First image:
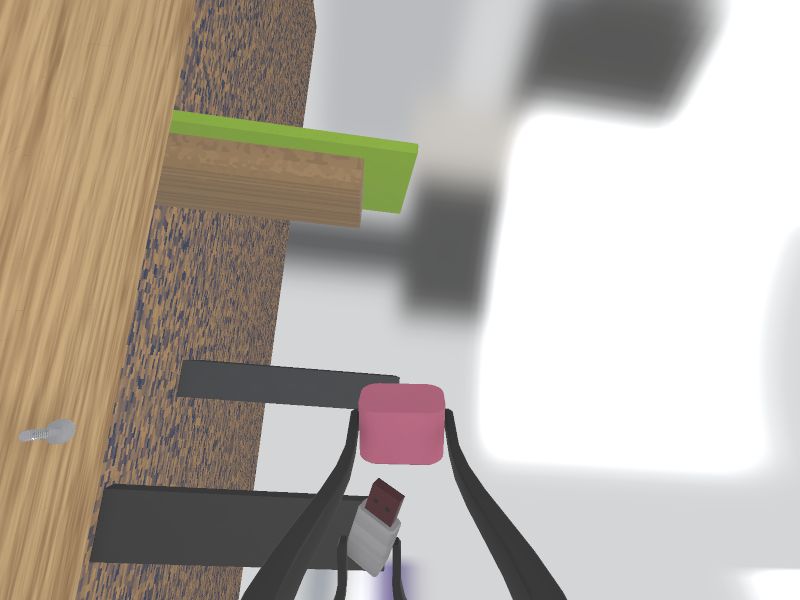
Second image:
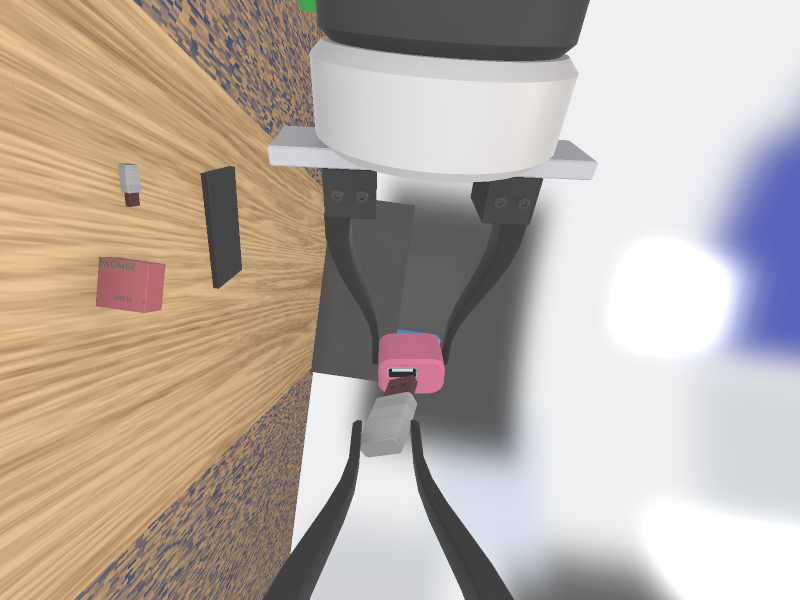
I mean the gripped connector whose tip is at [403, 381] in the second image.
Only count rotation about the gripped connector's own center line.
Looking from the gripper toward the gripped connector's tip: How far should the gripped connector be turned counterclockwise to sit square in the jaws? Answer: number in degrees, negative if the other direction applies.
-28
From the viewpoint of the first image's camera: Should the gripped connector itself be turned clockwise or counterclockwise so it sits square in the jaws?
Counterclockwise
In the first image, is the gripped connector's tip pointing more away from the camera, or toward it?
Toward
